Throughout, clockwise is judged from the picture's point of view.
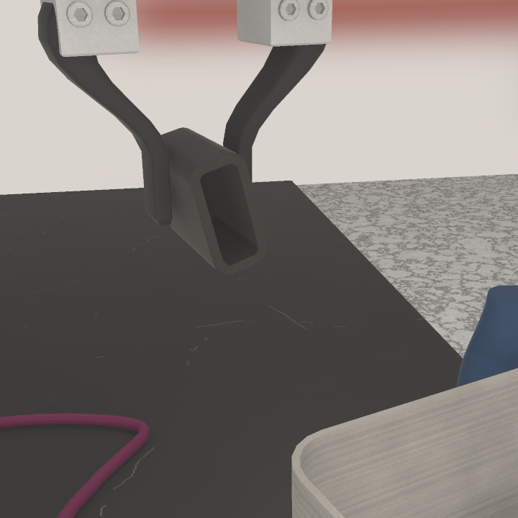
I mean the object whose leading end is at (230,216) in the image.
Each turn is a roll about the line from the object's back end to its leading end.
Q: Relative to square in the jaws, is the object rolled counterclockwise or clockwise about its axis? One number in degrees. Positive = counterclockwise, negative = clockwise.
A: 14

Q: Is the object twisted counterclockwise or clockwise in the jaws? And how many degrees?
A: counterclockwise, 14°
